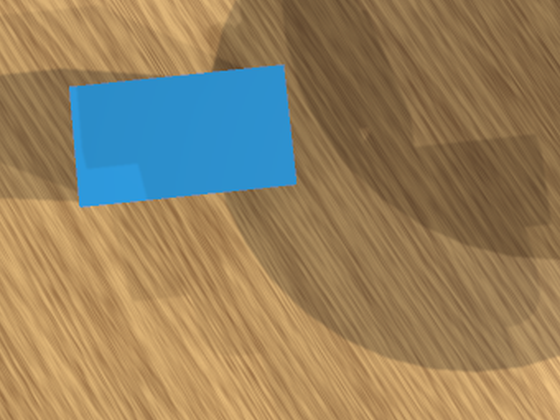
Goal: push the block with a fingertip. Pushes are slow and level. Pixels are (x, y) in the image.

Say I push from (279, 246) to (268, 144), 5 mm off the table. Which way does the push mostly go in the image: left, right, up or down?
up

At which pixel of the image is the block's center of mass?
(188, 139)

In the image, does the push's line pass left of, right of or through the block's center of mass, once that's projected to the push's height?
Right of it

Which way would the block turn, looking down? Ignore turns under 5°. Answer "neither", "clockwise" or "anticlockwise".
anticlockwise
